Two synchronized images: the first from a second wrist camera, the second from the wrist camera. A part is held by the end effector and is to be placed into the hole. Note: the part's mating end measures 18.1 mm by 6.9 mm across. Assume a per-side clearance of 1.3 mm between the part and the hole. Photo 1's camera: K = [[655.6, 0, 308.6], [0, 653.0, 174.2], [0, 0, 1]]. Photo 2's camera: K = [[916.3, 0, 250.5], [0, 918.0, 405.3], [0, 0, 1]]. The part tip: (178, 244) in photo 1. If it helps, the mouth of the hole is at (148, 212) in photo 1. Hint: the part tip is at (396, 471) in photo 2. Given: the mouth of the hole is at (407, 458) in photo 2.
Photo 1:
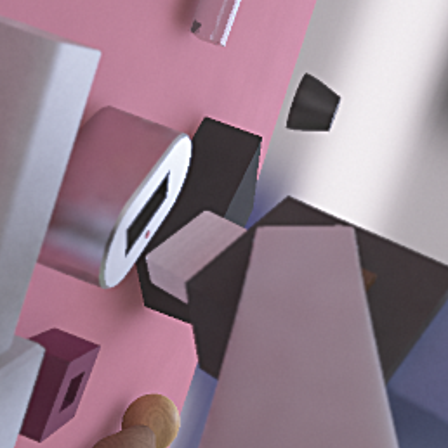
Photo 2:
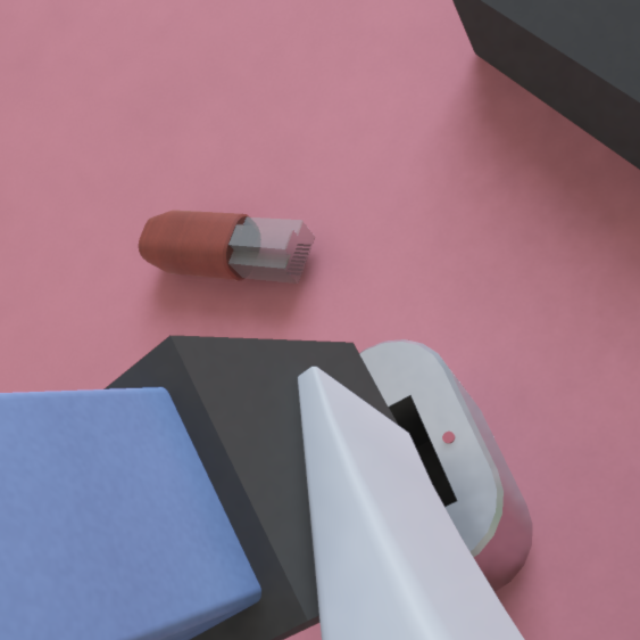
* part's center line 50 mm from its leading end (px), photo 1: (382, 353)
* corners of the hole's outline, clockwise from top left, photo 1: (170, 168), (167, 197), (125, 258), (126, 229)
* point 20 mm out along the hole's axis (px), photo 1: (232, 243)
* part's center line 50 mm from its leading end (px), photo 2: (193, 517)
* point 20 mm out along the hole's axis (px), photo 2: (360, 413)
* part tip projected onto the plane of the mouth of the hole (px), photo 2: (417, 490)
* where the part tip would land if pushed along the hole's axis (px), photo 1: (136, 228)

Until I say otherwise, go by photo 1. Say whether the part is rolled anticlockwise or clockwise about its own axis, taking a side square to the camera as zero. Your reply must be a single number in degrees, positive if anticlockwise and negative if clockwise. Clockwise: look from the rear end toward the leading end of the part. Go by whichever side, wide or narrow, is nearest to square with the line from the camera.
-35.7

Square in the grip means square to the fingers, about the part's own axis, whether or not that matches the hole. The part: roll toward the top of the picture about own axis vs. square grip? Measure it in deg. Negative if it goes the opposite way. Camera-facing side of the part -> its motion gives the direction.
0.5

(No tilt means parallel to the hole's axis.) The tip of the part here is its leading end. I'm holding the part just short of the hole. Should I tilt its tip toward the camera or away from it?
Toward the camera.

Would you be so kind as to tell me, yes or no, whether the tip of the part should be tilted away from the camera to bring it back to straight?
No

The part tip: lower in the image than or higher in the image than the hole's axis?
lower

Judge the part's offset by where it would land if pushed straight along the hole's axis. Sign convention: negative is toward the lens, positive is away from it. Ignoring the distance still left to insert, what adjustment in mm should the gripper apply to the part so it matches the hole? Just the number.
4.0

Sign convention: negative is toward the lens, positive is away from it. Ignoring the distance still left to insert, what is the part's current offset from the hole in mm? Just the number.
-4.0

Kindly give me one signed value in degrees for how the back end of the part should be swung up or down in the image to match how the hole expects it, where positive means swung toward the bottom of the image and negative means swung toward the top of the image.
-5.6°

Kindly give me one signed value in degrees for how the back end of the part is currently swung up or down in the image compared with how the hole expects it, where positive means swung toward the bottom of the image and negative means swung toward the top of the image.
+5.6°

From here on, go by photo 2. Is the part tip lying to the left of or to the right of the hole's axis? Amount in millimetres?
right, 1.3 mm

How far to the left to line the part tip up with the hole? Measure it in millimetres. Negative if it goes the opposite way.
1.3
